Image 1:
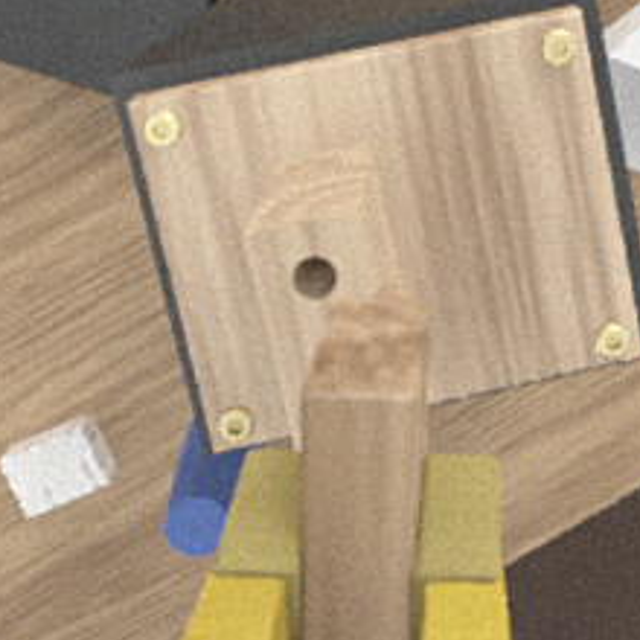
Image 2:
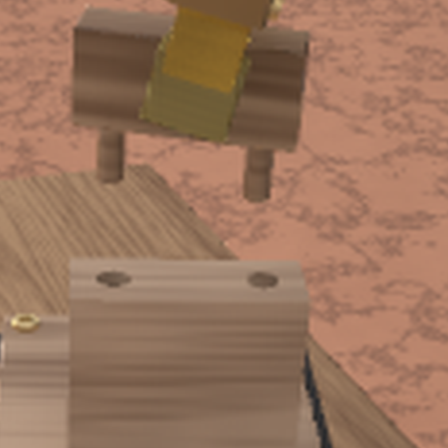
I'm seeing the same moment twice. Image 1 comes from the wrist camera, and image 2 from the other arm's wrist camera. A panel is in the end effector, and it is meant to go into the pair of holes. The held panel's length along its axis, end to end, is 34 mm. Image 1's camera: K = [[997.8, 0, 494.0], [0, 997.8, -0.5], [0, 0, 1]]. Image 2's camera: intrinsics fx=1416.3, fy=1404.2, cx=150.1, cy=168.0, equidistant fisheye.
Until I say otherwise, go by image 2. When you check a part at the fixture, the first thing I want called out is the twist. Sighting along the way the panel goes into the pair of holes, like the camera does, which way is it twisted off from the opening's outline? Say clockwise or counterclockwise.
clockwise

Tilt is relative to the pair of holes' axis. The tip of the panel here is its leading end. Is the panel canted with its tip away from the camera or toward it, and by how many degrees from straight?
Tip away from the camera, 5°

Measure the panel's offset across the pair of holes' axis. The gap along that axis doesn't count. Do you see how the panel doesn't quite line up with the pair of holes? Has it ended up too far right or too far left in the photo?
It's ended up too far left.

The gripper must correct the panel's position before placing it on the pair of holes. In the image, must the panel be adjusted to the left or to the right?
To the right

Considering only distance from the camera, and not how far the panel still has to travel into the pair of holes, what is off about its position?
It is too far from the camera

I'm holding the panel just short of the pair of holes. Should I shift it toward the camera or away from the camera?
I should shift it toward the camera.

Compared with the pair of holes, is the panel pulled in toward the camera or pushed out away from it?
Pushed out
